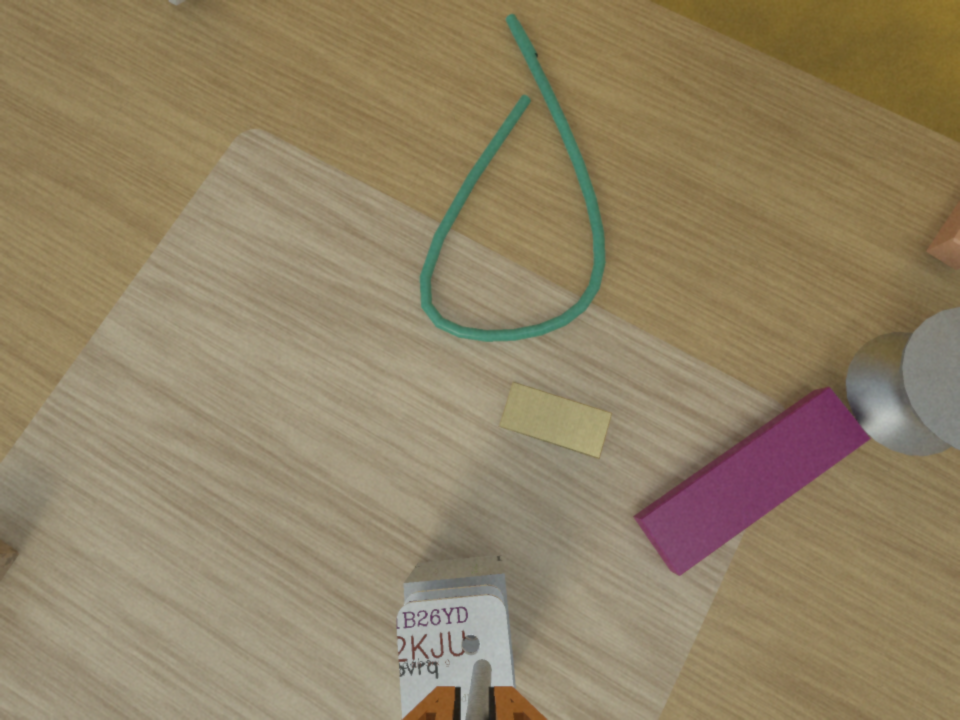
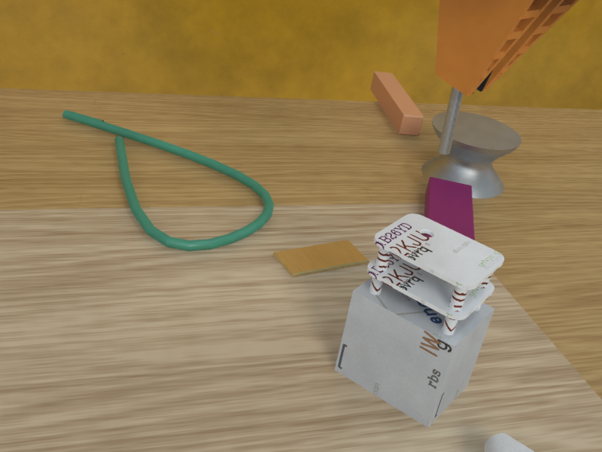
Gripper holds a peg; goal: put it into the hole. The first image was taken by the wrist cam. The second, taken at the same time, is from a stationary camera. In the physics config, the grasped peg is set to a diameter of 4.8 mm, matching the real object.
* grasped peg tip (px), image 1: [482, 669]
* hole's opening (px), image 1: [470, 644]
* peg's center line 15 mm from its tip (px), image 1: [480, 691]
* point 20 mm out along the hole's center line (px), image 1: [468, 667]
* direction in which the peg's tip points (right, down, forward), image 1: [0.05, 0.23, 0.97]
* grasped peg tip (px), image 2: [443, 152]
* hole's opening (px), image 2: [426, 233]
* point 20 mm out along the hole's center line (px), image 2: [438, 191]
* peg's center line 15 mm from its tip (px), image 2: [451, 117]
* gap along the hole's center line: 34.7 mm
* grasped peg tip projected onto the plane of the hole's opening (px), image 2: [423, 226]
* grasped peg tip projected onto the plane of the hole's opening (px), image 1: [482, 629]
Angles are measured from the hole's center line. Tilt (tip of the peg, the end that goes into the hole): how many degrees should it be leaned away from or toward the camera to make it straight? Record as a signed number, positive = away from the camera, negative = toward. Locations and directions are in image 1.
-2°
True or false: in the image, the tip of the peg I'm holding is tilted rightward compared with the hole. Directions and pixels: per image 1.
True
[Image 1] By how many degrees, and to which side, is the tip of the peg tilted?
2° to the right
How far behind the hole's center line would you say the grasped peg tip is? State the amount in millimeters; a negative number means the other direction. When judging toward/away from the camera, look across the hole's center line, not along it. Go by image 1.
-4.8
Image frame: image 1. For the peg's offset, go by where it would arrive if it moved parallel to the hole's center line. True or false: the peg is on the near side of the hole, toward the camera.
True
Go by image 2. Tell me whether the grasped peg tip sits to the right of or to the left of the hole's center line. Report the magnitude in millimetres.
2.3 mm left
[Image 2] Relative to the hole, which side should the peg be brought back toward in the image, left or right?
Right
